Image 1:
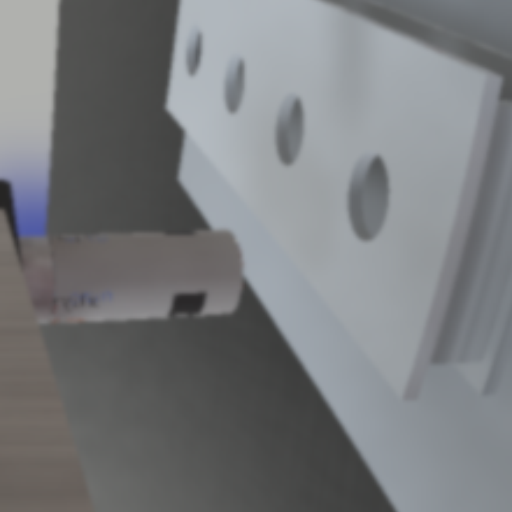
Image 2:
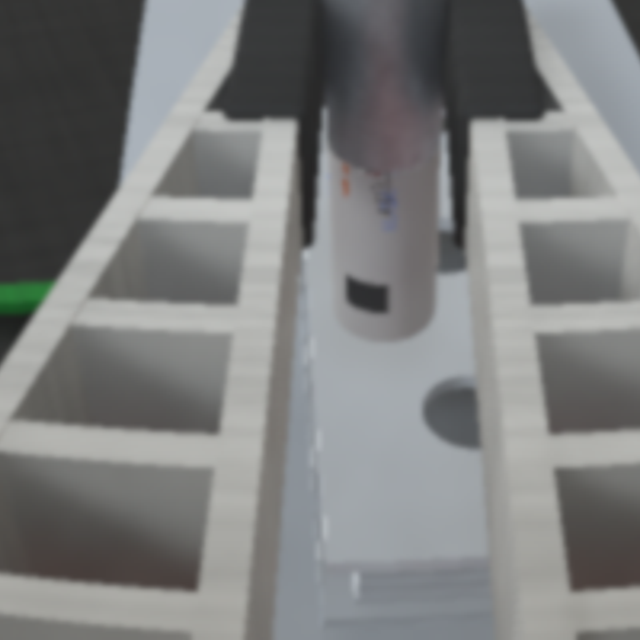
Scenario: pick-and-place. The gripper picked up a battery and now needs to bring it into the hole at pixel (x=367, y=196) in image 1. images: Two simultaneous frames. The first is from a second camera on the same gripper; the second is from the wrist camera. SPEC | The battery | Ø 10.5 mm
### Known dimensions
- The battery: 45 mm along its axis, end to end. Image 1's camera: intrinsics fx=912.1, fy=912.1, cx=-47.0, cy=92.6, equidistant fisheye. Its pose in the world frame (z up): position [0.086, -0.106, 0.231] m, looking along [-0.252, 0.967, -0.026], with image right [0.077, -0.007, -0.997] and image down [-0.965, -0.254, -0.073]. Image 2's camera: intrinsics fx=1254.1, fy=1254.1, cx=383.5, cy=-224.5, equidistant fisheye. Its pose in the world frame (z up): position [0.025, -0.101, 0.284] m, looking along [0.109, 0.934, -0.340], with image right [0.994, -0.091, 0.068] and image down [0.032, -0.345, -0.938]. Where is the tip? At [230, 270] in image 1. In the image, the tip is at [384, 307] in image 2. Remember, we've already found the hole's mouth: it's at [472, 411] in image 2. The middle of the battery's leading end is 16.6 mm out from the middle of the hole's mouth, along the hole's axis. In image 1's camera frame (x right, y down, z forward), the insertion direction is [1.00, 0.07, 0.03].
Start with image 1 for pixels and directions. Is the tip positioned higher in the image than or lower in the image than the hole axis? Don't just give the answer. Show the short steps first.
Tip at [230, 270], hole at [367, 196]
Gap along the axis ≈ 16.6 mm
Pushed straight in, it lands at [347, 273]
Its miss has a component of 77.8 px down in the image
Scale that way ≈ 7.84 px/mm
Offset = 77.8 / 7.84 = 9.9 mm
So: Lower
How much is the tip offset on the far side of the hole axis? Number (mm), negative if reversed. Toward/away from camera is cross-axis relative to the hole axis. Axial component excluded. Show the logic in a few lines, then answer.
Image 1: tip at [230, 270], hole at [367, 196]
Image 2: tip at [384, 307], hole at [472, 411]
Let g be the gap along the axis, d the offset away from image 1's camera, and s the offset downward in image 1
s ≈ 9.9 mm
In image 1 it looks 16.6 mm out along the axis: 0.88 g + 0.47 d - 0.02 s = 16.6
In image 2 it looks -10.7 mm across the axis (right is positive): -0.61 d - 0.79 s = -10.7
Solving: g = 16.6 mm, d = 4.7 mm
So: 4.7
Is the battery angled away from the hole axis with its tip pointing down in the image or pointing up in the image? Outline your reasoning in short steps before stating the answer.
Tip at [230, 270]
20 mm back along its center line: [73, 278]
If it were straight, that would be at [73, 264]
The difference has a component of 13.8 px down in the image
At about 8.25 px/mm, that's 13.8 / 8.25 = 1.7 mm
Its tail end leans asin(1.7 / 20) = 5° that way, so its tip points up in the image
So: Up
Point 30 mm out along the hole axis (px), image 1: [140, 184]
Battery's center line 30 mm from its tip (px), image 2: [384, 76]
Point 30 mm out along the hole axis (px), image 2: [506, 211]
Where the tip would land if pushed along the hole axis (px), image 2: [374, 411]
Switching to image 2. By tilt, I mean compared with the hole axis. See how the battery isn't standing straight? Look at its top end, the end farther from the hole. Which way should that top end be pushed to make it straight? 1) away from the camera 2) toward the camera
1
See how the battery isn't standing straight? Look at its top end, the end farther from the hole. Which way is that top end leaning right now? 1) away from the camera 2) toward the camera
2
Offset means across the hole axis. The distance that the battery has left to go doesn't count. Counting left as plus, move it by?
-10.8 mm
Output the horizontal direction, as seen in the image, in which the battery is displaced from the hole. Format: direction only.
left
